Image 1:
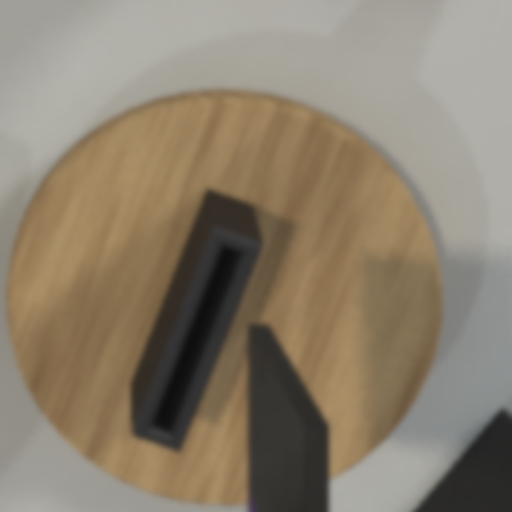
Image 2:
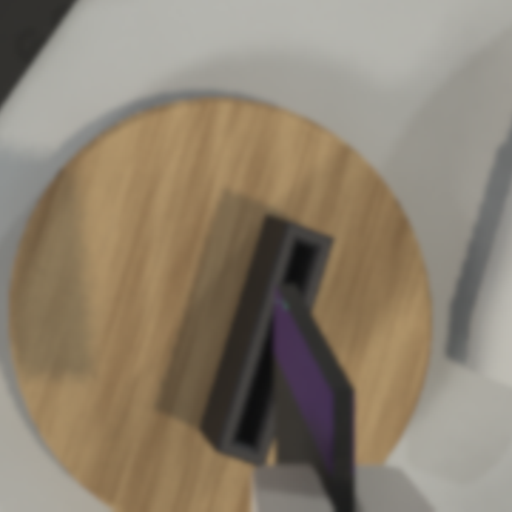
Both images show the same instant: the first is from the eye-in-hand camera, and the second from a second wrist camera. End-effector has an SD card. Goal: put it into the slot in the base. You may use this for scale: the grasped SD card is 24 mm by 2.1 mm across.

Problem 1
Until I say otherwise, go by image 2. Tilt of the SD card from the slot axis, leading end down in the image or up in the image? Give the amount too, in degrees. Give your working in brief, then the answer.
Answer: Leading end at (284, 401)
10 mm back along its center line: (300, 437)
If it were straight, that would be at (306, 420)
The difference has a component of 17.6 px down in the image
At about 10.87 px/mm, that's 17.6 / 10.87 = 1.6 mm
Its rear end leans asin(1.6 / 10) = 9° that way, so its leading end points up in the image
Final answer: Up, 9°
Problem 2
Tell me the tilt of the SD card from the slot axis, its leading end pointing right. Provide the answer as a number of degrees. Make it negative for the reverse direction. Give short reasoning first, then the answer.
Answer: Leading end at (284, 401)
10 mm back along its center line: (300, 437)
If it were straight, that would be at (306, 420)
The difference has a component of 5.7 px left
At about 10.23 px/mm, that's 5.7 / 10.23 = 0.6 mm
Its rear end leans asin(0.6 / 10) = 3° that way, so its leading end points right
Final answer: 3
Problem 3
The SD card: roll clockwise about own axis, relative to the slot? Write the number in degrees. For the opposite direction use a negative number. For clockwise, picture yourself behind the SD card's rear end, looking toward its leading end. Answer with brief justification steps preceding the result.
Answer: Across its leading end, its midline runs from (274, 401) to (295, 401)
Matched to the slot, that would run from (275, 398) to (294, 405)
So it's rolled about 19° counterclockwise
Final answer: -19
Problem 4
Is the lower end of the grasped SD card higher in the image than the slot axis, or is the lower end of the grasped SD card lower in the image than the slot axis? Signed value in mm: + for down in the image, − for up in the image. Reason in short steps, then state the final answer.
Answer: Leading end at (284, 401), slot at (276, 344)
Gap along the axis ≈ 26.8 mm
Pushed straight in, it lands at (238, 361)
Its miss has a component of 16.9 px down in the image
Scale that way ≈ 8.75 px/mm
Offset = 16.9 / 8.75 = 1.9 mm
Final answer: 1.9
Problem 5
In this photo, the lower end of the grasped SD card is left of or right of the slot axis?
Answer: Left
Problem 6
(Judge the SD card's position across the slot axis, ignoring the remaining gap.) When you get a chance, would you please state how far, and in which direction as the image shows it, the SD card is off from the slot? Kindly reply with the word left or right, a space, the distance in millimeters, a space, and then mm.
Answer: left 4.6 mm
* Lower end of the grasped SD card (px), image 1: (257, 440)
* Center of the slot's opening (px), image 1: (197, 342)
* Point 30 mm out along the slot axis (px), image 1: (214, 473)
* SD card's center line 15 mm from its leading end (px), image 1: (282, 495)
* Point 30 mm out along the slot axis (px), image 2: (335, 386)
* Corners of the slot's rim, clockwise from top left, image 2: (297, 240), (316, 247), (255, 449), (235, 442)
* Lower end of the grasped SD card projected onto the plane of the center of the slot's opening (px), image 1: (236, 328)
